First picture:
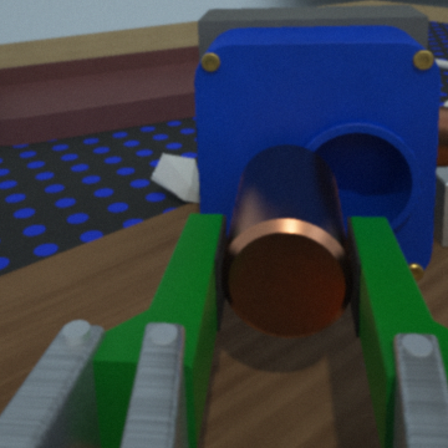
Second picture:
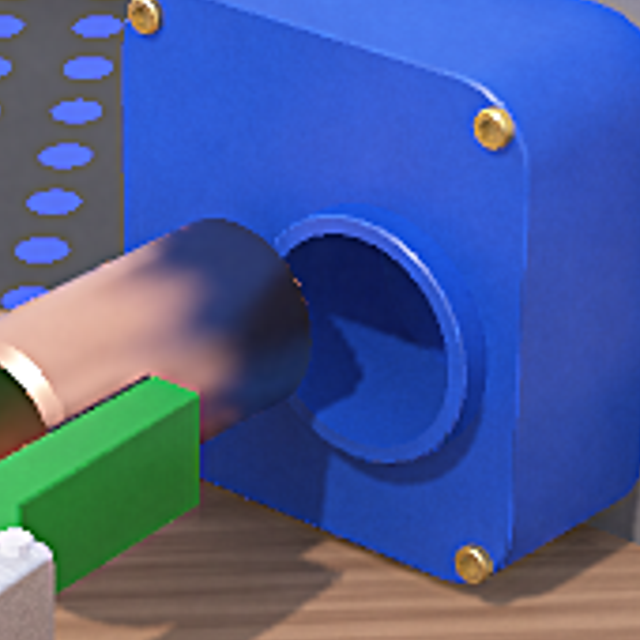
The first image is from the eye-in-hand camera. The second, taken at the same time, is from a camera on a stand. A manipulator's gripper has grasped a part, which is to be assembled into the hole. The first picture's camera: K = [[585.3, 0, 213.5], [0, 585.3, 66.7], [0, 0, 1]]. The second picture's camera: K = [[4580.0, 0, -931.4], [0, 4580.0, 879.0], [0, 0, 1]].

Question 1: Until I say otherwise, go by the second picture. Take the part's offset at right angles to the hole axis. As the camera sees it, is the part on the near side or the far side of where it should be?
the far side

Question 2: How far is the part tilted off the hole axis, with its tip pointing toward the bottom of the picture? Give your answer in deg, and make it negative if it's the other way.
+1
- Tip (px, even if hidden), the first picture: (287, 187)
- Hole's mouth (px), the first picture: (356, 183)
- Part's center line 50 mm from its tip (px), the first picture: (286, 280)
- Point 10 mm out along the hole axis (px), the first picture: (360, 198)
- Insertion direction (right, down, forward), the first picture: [0.12, -0.22, 0.97]
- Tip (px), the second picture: (242, 309)
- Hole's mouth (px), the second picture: (356, 341)
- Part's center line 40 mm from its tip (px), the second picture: (46, 407)
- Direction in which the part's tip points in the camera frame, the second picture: [0.80, -0.40, 0.44]
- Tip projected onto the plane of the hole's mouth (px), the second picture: (244, 308)
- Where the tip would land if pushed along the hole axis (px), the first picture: (287, 187)

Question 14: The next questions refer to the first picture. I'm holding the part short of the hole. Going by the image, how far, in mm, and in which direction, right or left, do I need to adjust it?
20 mm, right

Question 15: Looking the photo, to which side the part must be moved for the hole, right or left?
Right
